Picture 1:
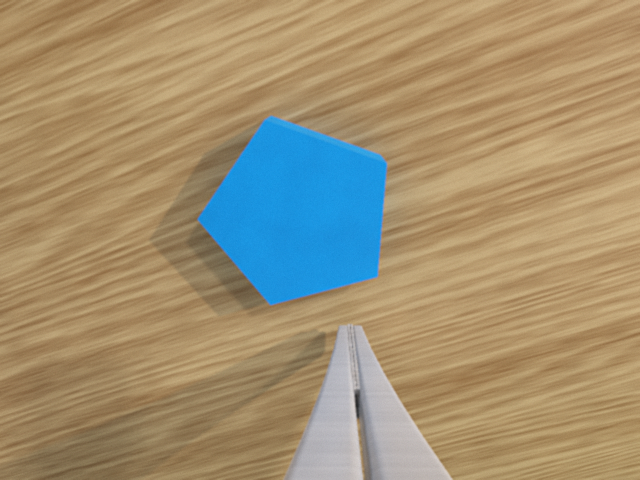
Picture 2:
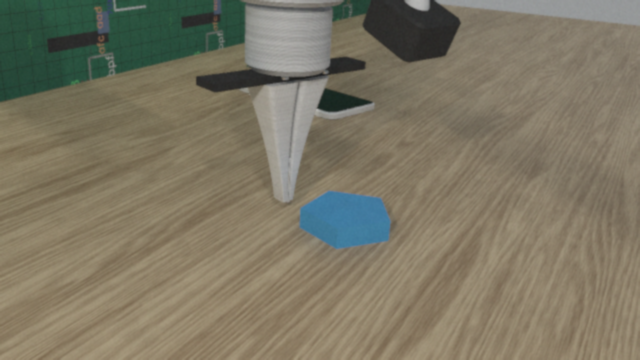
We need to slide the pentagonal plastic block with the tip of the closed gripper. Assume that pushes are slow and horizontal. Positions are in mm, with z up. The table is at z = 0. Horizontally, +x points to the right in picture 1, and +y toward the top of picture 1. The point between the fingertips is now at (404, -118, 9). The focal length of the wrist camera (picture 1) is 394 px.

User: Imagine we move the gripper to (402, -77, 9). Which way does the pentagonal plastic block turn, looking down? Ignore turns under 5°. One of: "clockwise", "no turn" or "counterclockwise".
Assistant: counterclockwise

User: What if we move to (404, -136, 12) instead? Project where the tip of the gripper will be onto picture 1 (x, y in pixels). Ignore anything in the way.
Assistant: (348, 380)

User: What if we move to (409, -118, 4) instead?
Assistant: (361, 329)
